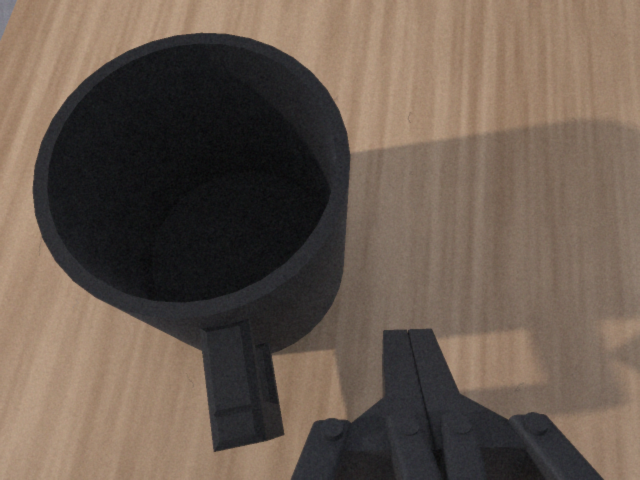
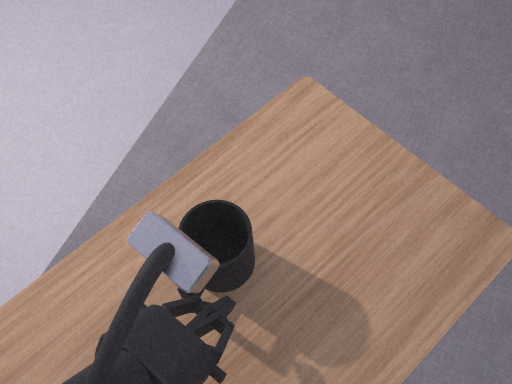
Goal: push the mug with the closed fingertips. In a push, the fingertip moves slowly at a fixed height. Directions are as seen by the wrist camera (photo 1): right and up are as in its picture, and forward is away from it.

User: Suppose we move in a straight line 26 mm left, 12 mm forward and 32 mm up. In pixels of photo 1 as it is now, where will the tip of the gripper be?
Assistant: (308, 225)

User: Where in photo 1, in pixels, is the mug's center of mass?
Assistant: (231, 244)

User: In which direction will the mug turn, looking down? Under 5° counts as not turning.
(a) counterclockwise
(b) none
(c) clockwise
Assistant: a
